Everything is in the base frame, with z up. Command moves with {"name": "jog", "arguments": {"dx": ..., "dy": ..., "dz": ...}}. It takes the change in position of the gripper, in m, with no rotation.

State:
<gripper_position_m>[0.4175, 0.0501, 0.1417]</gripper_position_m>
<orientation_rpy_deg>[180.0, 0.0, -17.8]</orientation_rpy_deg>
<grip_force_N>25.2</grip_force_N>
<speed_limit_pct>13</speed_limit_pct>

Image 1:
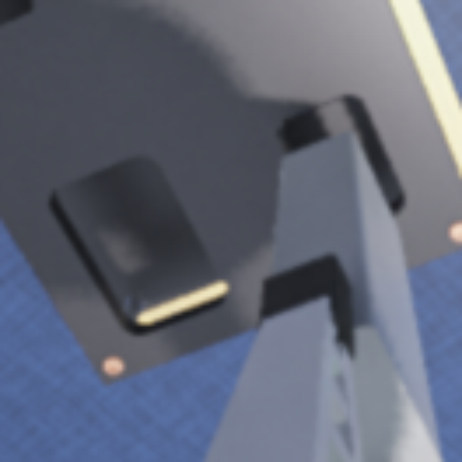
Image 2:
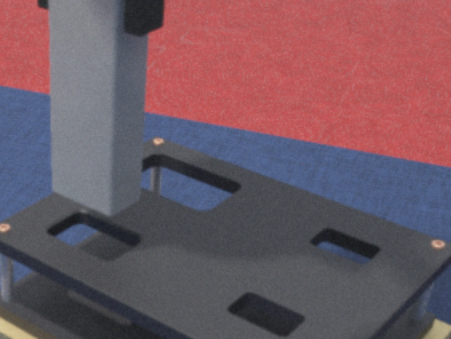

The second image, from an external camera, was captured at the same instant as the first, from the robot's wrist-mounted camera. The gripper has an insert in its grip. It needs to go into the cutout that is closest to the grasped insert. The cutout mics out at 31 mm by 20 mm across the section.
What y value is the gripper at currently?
0.0501
